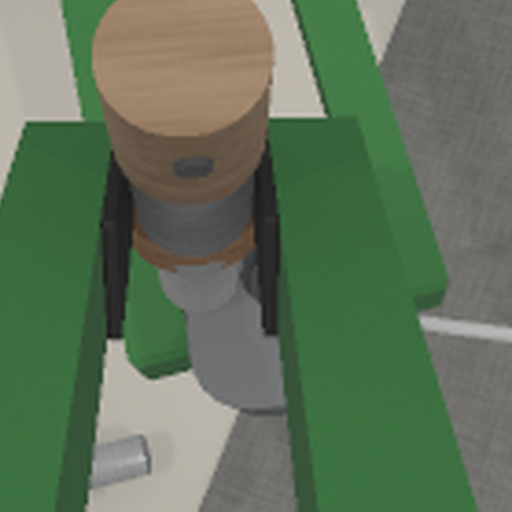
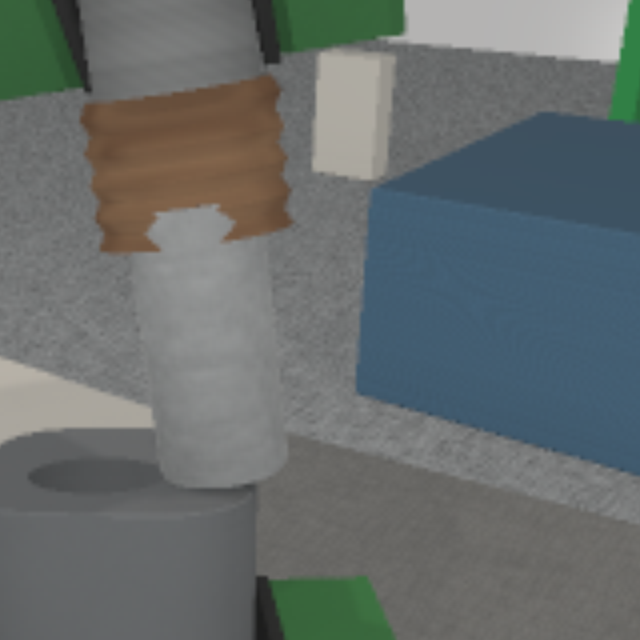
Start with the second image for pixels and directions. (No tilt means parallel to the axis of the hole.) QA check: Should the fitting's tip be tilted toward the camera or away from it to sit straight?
The tip should be tilted 5° toward the camera.

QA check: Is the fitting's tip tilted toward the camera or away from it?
The tip is tilted 5° away from the camera.

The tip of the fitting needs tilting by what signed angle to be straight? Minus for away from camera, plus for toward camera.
+5°

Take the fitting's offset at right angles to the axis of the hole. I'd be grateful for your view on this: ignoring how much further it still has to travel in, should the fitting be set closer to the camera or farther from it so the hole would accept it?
farther

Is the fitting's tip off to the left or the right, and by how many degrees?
The right, 8°

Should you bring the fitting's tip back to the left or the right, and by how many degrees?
The left, 8°

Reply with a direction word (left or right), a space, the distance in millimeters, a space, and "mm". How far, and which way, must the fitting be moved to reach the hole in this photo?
left 11.5 mm
